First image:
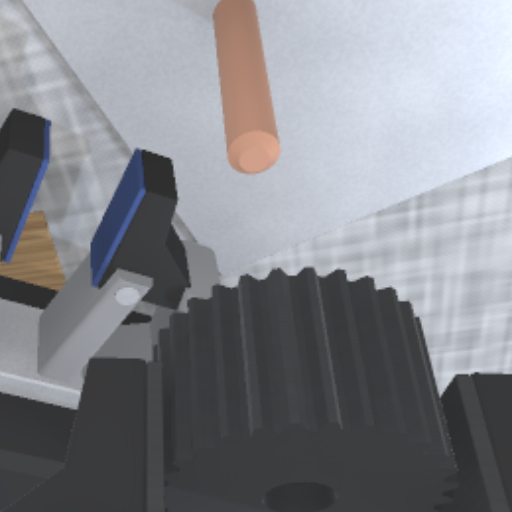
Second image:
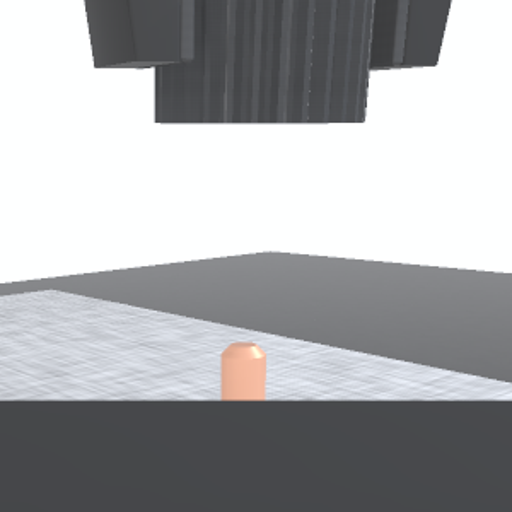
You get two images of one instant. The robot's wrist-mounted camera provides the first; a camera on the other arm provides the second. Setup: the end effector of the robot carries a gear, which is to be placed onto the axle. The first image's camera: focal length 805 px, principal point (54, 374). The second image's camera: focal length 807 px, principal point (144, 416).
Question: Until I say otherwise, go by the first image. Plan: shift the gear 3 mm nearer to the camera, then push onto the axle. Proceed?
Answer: Not yet. Tilt the gear's rear end 4 degrees nearer to the camera, pivoting on its leading end. Then make that move, and push it straight on.
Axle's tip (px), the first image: (254, 160)
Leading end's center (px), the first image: (282, 354)
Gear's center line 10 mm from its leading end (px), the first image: (290, 427)
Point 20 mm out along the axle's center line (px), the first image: (267, 256)
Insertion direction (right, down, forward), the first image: [0.07, -0.78, 0.62]
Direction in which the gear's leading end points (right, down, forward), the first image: [0.06, -0.82, 0.57]
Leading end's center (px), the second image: (258, 122)
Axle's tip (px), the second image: (243, 344)
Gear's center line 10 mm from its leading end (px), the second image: (261, 48)
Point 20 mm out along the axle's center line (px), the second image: (244, 219)
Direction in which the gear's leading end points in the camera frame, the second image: [0.00, 0.93, 0.36]
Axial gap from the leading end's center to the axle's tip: 34 mm
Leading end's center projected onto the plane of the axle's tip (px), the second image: (255, 347)
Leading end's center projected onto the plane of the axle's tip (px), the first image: (257, 174)
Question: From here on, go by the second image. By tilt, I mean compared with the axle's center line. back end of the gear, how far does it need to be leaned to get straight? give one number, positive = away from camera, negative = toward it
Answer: +3°
